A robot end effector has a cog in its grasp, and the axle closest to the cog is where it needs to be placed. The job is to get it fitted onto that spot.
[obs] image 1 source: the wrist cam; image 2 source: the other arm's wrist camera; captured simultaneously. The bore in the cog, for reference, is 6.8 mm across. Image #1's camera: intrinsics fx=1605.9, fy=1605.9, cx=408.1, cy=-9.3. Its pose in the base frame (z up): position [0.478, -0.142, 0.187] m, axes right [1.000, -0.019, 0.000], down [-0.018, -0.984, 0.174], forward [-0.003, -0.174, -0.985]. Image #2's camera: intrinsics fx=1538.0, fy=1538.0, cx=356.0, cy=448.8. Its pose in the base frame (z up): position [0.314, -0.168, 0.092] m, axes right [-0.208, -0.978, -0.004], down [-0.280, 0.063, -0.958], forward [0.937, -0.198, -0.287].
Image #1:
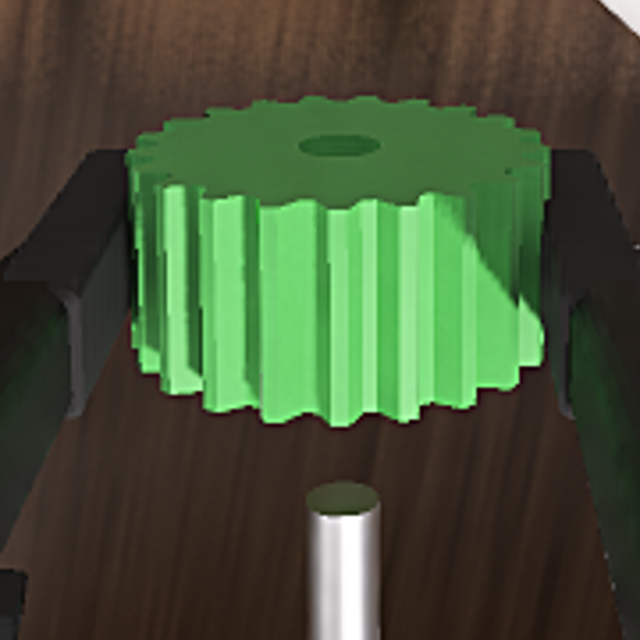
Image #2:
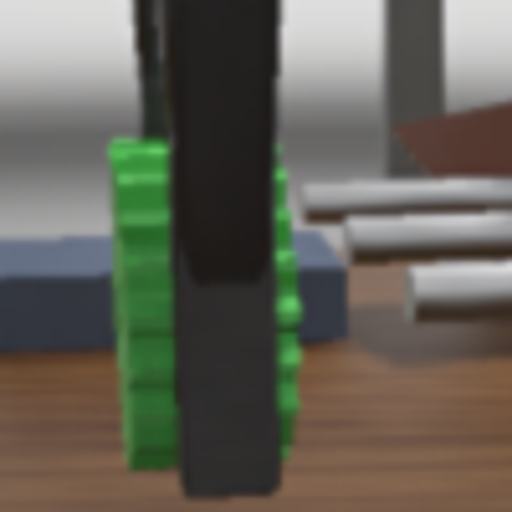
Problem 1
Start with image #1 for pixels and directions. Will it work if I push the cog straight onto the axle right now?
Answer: Yes. It's lined up and straight, so guide it straight on.
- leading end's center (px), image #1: [341, 335]
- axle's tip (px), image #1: [342, 499]
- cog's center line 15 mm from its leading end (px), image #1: [339, 160]
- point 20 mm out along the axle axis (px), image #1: [340, 273]
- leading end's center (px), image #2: [275, 302]
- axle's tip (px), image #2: [409, 295]
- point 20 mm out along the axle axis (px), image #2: [223, 302]
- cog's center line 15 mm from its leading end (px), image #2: [132, 308]
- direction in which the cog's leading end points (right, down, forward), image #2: [0.98, -0.06, 0.18]
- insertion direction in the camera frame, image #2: [0.98, -0.06, 0.18]
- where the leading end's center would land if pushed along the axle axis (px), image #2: [409, 297]
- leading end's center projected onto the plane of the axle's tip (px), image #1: [342, 498]
